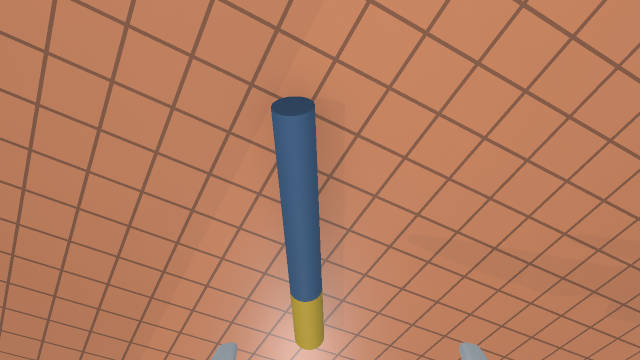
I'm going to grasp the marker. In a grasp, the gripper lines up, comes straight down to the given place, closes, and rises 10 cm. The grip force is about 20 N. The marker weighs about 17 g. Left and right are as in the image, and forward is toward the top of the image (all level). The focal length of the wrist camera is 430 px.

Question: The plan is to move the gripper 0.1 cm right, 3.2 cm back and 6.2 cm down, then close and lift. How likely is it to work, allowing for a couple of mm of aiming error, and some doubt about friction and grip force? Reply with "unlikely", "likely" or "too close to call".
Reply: too close to call

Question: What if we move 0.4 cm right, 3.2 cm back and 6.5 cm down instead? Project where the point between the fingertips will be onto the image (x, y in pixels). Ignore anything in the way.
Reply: (346, 264)

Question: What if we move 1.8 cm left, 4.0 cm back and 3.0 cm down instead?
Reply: (299, 337)

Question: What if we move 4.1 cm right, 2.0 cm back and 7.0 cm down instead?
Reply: (424, 237)

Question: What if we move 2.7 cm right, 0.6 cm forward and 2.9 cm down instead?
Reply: (420, 263)

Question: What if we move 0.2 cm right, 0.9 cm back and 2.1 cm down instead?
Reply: (348, 308)

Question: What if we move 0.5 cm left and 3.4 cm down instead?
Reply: (330, 265)

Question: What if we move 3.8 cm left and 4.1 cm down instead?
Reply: (245, 251)
